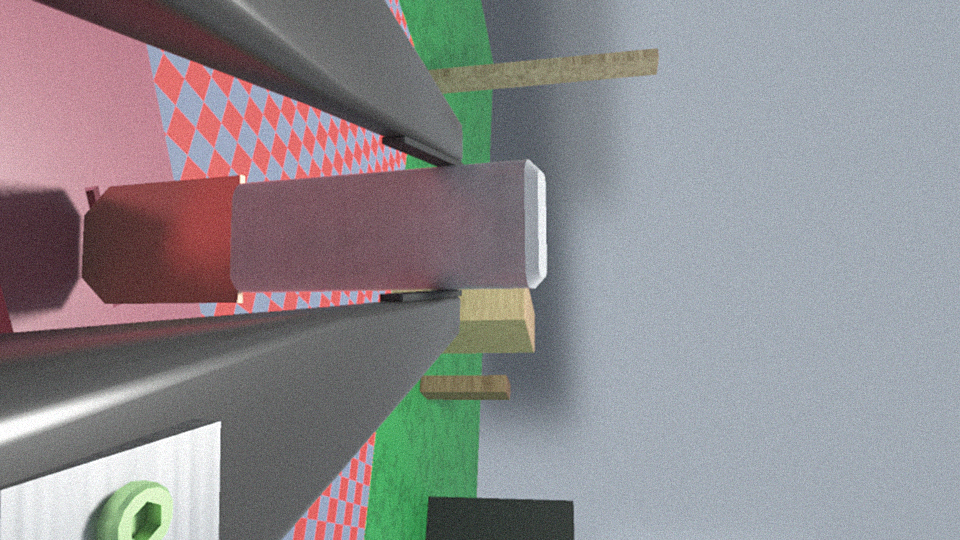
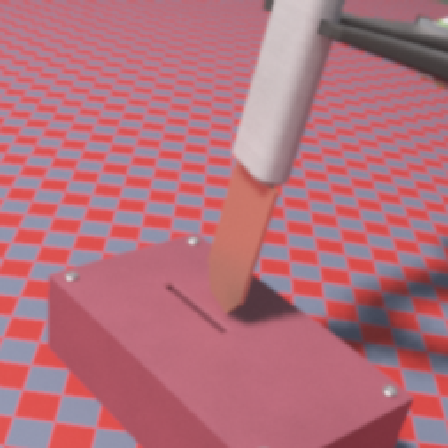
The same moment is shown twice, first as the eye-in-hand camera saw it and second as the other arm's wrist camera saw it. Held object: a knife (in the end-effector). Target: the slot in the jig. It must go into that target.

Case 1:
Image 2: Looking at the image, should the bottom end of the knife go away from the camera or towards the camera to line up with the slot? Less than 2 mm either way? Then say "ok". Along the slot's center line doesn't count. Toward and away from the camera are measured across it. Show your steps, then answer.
Image 2: tip at (218, 301), slot at (196, 306)
Image 1: tip at (83, 246), slot at (105, 247)
Let g be the gap along the axis, d the offset away from image 2's camera, and s the offset to the right in image 2
s ≈ 6.8 mm
In image 2 it looks 2.7 mm out along the axis: 0.83 g + 0.56 d - 0.01 s = 2.7
In image 1 it looks -4.4 mm out along the axis: 0.76 g - 0.35 d - 0.55 s = -4.4
Solving: g = 0.8 mm, d = 3.7 mm
Answer: towards
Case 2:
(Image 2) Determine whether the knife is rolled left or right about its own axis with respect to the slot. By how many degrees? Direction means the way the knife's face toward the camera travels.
19° left
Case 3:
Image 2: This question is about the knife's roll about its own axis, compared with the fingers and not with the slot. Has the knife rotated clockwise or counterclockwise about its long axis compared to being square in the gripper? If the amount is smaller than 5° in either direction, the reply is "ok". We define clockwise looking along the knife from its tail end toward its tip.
ok
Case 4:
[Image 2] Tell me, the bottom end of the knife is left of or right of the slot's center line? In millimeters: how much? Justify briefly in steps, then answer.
Tip at (218, 301), slot at (196, 306)
Gap along the axis ≈ 0.8 mm
Pushed straight in, it lands at (218, 303)
Its miss has a component of 21.5 px right
Scale that way ≈ 3.17 px/mm
Offset = 21.5 / 3.17 = 6.8 mm
Answer: 6.8 mm right
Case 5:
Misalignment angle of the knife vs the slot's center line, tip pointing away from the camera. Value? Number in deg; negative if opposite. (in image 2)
-4
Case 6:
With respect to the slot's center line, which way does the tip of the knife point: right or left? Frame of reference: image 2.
left
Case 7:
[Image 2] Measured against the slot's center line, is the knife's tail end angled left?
no
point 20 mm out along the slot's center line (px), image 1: (177, 243)
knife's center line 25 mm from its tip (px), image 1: (167, 242)
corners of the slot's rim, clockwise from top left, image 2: (165, 285), (172, 283), (228, 328), (221, 331)
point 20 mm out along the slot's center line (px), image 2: (204, 251)
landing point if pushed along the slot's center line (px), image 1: (80, 246)
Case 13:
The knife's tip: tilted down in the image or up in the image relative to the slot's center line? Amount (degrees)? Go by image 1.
0°
